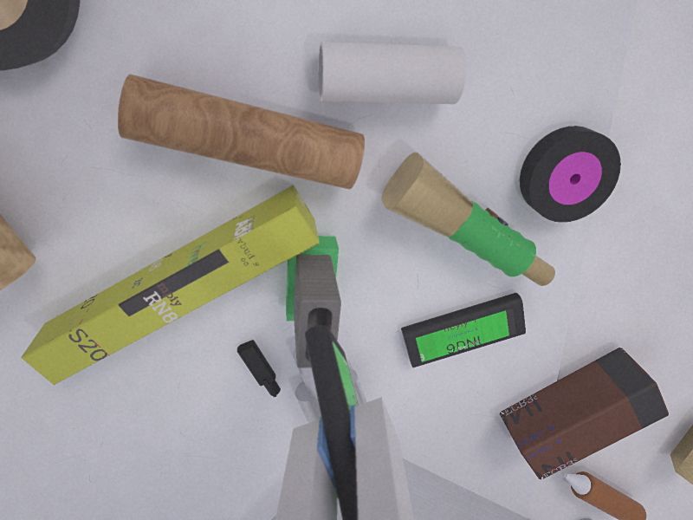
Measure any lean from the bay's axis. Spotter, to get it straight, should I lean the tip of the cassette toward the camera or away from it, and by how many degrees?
Away from the camera, 19.9°
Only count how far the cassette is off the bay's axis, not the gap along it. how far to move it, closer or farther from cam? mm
farther, 8 mm
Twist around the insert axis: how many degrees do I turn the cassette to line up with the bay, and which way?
26.0°, clockwise
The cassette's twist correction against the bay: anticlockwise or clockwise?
The twist correction is clockwise.
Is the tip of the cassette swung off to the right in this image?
No.
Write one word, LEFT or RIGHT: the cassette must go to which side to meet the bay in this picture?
LEFT
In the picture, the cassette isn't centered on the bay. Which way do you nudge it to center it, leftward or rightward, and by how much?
Leftward, 2 mm
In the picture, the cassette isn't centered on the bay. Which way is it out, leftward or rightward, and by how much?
Rightward, 2 mm
